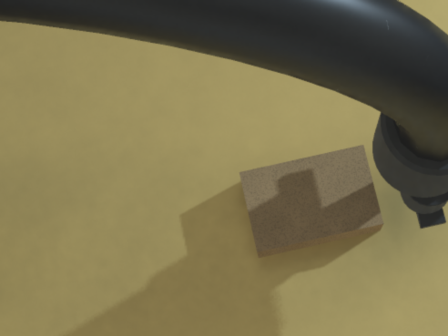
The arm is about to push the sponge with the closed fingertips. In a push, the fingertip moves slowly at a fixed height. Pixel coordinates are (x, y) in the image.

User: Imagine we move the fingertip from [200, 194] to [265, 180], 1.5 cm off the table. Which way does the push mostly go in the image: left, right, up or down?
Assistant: right

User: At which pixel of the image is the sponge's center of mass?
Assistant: [310, 201]

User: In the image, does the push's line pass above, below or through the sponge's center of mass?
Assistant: Above it

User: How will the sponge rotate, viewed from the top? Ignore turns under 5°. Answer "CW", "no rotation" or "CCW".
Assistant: CW
